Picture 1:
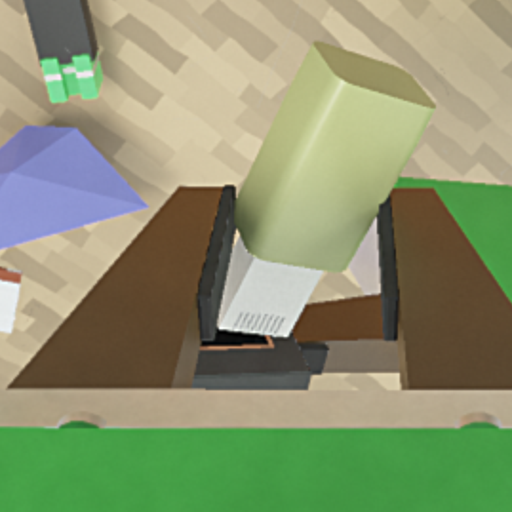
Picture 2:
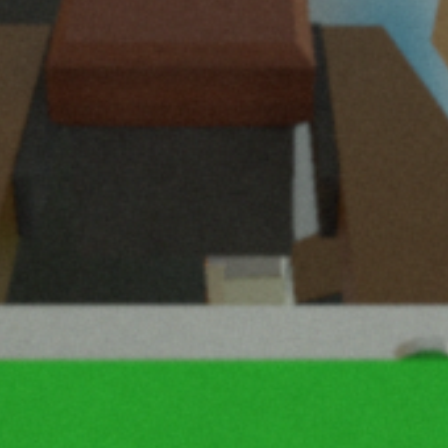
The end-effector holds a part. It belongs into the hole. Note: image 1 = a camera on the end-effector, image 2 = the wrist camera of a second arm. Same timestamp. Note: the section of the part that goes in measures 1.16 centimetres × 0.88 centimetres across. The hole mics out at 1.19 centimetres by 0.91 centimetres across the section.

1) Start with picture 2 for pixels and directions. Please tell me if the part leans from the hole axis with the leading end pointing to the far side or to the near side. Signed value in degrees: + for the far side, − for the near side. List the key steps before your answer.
Leading end at (256, 252)
10 mm back along its center line: (263, 331)
If it were straight, that would be at (255, 321)
The difference has a component of 12.7 px to the near side
At about 5.89 px/mm, that's 12.7 / 5.89 = 2.2 mm
Its back end leans asin(2.2 / 10) = 13° that way, so its leading end points to the far side
=> 13

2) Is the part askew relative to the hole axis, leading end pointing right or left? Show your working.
Leading end at (256, 252)
10 mm back along its center line: (263, 331)
If it were straight, that would be at (255, 321)
The difference has a component of 7.8 px right
At about 8.71 px/mm, that's 7.8 / 8.71 = 0.9 mm
Its back end leans asin(0.9 / 10) = 5° that way, so its leading end points left
=> Left

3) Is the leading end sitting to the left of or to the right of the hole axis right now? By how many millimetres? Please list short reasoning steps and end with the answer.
Leading end at (256, 252), hole at (189, 195)
Gap along the axis ≈ 8.0 mm
Pushed straight in, it lands at (256, 194)
Its miss has a component of 67.5 px right
Scale that way ≈ 9.22 px/mm
Offset = 67.5 / 9.22 = 7.3 mm
=> Right, 7.3 mm

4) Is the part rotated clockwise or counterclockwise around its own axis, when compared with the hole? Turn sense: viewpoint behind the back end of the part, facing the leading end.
Counterclockwise
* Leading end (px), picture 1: (247, 319)
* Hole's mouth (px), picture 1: (229, 333)
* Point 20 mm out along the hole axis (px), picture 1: (249, 227)
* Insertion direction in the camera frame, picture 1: [-0.22, 0.86, 0.46]
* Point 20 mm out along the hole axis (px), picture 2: (192, 335)
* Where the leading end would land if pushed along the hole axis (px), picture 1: (238, 361)

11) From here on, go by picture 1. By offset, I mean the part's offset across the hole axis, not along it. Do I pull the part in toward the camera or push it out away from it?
Push it out away from the camera, 6.9 mm.
